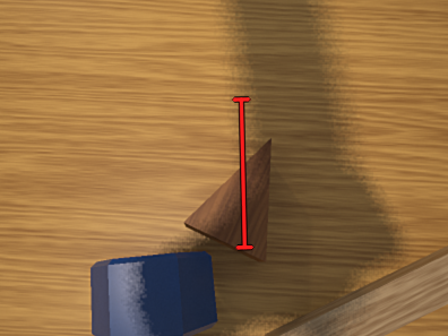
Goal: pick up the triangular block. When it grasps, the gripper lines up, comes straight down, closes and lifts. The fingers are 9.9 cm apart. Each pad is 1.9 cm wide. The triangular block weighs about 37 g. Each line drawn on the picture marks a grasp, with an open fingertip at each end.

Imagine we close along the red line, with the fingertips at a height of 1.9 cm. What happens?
A finger hits the triangular block on the way in.
